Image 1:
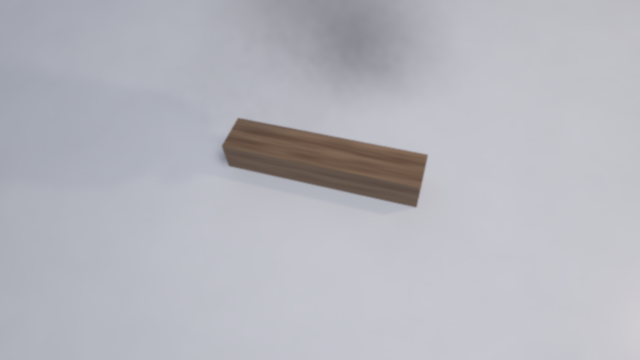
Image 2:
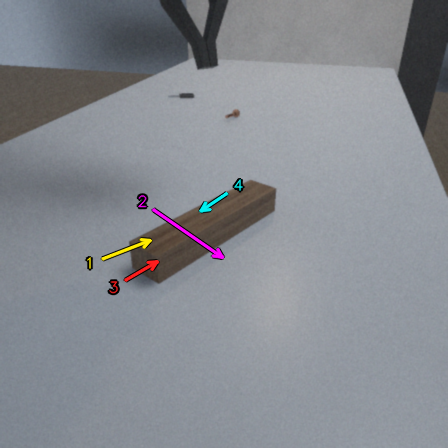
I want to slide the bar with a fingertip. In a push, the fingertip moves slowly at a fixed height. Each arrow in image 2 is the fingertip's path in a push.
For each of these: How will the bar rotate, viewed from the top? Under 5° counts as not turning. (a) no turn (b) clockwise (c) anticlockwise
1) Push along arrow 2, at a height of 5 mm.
c
